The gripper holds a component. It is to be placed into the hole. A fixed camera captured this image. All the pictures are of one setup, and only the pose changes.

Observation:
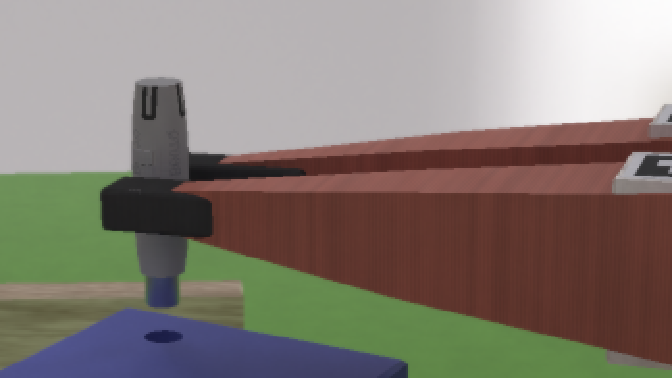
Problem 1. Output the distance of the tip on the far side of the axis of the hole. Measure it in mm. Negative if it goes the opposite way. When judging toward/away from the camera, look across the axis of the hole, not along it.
0.0

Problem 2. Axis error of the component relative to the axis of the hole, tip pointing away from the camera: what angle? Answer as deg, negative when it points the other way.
0

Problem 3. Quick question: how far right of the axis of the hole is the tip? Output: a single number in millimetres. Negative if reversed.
-0.1

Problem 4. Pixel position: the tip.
(162, 302)

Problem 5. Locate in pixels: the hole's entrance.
(163, 336)

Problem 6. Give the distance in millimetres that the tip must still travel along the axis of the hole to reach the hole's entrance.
6.4 mm

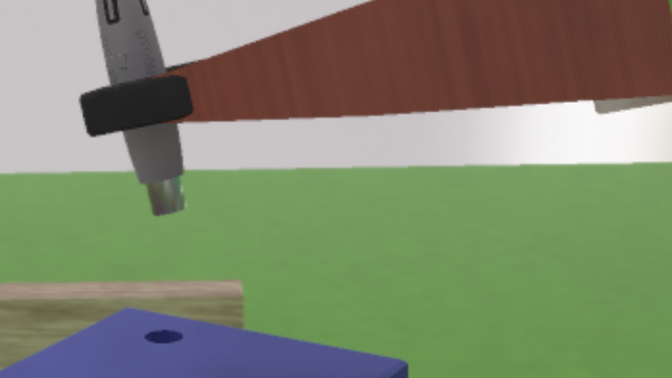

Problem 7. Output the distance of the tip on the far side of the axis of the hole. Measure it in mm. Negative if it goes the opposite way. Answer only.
1.3

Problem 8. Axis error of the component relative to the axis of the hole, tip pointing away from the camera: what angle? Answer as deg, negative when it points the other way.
-7

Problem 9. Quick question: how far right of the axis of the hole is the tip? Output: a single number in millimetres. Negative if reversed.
1.5

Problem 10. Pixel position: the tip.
(169, 211)

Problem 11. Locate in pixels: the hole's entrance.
(163, 336)

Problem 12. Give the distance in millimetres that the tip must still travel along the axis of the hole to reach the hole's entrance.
22.6 mm

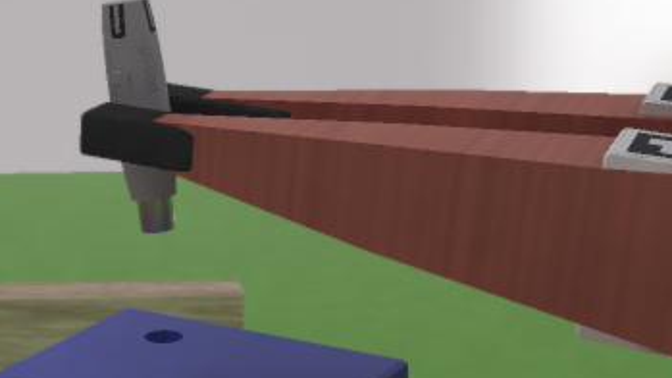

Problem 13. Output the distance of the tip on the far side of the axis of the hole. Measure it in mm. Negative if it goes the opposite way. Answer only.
-2.6

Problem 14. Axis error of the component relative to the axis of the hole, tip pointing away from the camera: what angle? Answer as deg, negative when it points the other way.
-3

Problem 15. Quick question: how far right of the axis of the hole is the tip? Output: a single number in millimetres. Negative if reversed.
-0.5

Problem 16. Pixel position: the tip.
(158, 229)

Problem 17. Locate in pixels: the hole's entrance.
(163, 336)

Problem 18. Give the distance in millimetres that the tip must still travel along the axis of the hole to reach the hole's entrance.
20.5 mm

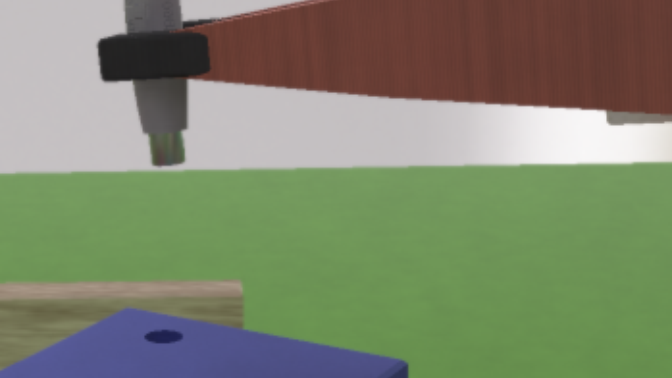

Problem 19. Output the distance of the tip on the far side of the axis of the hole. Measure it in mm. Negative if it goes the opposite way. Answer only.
8.6

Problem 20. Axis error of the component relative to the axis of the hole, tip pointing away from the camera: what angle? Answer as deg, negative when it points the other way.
-5

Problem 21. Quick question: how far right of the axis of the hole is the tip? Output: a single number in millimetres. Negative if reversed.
1.5

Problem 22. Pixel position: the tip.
(168, 163)

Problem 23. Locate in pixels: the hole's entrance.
(163, 336)

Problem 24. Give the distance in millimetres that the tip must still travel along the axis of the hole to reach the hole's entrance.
29.4 mm

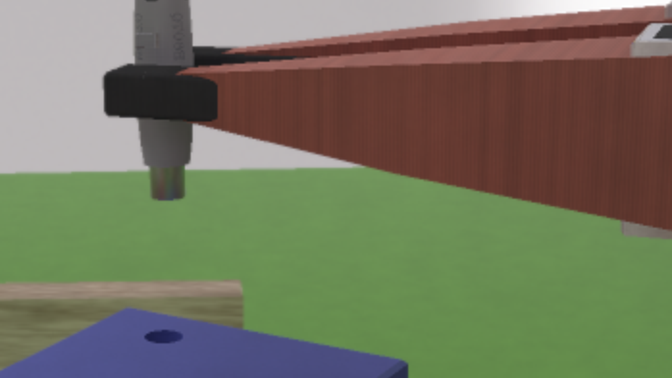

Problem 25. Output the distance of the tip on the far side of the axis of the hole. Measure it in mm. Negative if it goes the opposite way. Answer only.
-1.4

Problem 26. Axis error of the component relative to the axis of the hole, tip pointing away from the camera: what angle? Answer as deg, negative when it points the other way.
-3

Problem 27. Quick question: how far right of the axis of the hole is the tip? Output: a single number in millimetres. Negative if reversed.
1.2

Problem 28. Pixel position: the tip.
(167, 197)

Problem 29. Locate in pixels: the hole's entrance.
(163, 336)

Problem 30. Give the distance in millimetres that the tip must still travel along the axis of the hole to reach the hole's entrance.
25.9 mm

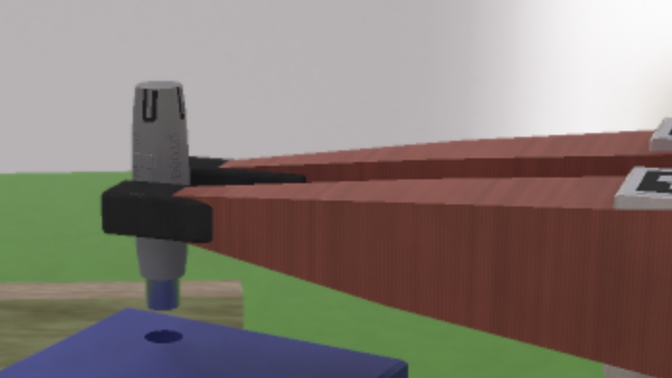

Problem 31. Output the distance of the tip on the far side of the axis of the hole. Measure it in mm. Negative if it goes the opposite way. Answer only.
0.0

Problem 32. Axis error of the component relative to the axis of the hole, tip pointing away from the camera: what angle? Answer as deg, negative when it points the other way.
0

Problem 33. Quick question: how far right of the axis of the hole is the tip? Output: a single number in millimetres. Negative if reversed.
0.0

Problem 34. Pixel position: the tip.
(163, 305)

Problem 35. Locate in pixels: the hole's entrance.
(163, 336)

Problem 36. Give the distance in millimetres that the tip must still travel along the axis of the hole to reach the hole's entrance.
5.8 mm

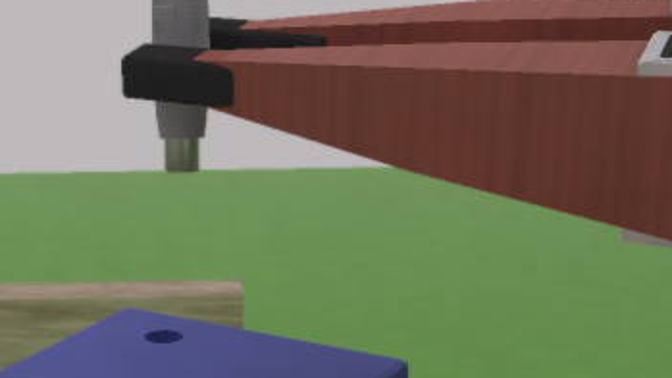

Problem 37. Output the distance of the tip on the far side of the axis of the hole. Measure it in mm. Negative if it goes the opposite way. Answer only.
4.7

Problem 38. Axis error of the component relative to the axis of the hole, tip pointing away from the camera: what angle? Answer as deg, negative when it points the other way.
-7

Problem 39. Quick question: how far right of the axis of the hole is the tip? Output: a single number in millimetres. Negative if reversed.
3.8

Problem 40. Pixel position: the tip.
(182, 170)

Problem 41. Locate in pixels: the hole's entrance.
(163, 336)

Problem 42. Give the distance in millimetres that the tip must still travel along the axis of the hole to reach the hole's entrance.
28.9 mm
